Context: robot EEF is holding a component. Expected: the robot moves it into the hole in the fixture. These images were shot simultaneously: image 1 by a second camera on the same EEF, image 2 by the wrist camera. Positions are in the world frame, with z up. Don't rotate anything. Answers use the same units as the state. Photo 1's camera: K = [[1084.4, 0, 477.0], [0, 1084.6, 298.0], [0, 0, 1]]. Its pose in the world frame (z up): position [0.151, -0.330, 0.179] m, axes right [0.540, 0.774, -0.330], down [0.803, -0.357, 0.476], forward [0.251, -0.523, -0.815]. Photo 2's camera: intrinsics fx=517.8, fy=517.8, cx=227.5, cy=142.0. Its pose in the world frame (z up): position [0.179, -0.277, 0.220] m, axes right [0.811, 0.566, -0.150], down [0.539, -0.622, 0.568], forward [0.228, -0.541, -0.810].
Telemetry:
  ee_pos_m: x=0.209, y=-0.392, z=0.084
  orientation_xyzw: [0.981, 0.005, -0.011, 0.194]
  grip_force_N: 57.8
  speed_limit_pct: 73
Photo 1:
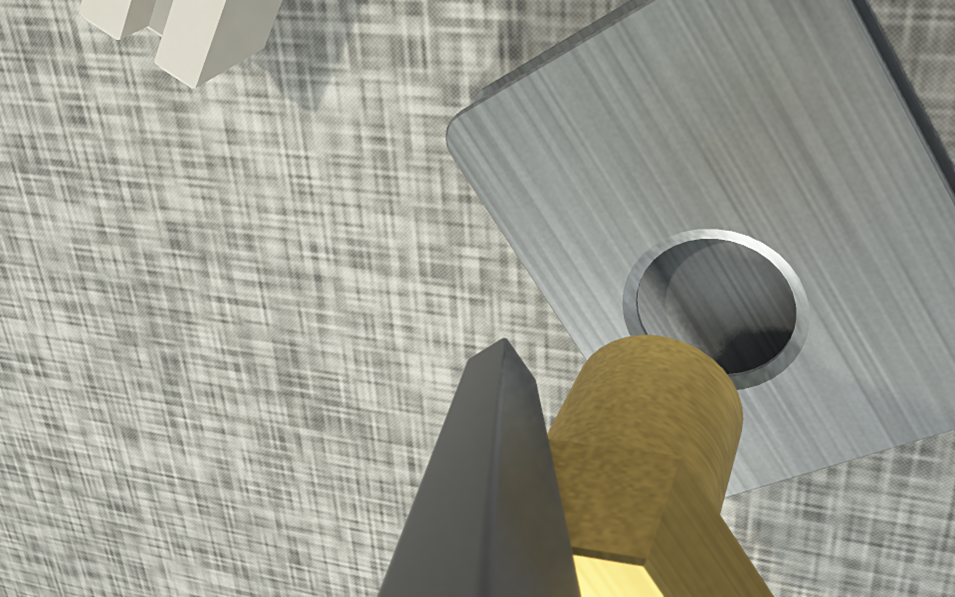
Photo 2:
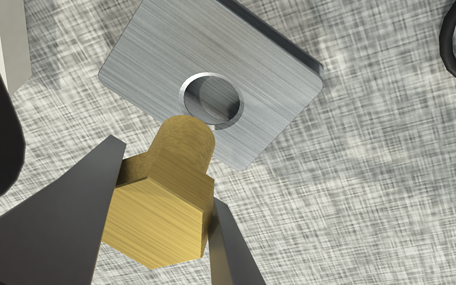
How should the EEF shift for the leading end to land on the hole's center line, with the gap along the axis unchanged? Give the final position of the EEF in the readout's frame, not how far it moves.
x=0.213, y=-0.391, z=0.084
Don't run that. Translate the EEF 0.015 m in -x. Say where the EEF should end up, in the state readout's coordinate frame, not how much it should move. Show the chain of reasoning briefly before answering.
Now at x=0.209, y=-0.392, z=0.084
Move by x=-0.015, y=0.000, z=0.000
x: 0.209 - 0.015 = 0.194
y: -0.392 + 0.000 = -0.392
z: 0.084 + 0.000 = 0.084
Final answer: x=0.194, y=-0.392, z=0.084
